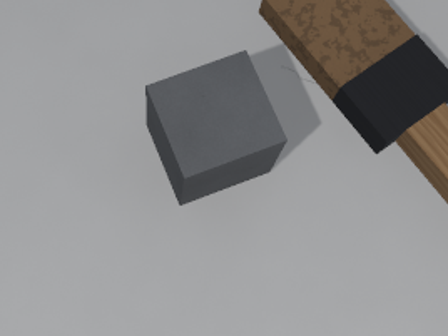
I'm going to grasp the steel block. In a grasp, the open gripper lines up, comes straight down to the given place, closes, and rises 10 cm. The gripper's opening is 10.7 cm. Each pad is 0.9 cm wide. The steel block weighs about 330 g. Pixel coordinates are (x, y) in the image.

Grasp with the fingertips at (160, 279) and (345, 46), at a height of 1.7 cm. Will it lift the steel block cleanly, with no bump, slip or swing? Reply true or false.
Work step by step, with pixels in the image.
Way in: clear.
The fingers overlap it by 1.8 cm from their tips.
They meet a corner or a slope.
That's too steep for friction to hold.
Answer: false
